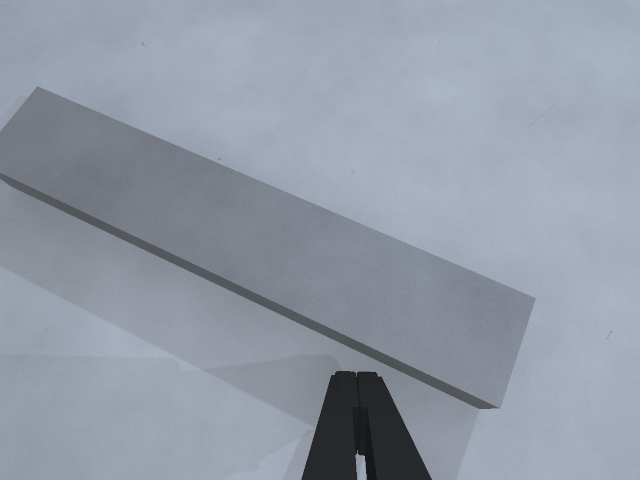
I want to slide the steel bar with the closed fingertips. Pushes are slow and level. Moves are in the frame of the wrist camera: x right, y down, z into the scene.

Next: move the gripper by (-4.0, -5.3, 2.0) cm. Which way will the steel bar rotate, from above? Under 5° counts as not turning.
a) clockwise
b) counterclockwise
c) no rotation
b

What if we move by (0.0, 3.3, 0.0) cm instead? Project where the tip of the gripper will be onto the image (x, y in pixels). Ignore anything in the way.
(355, 478)
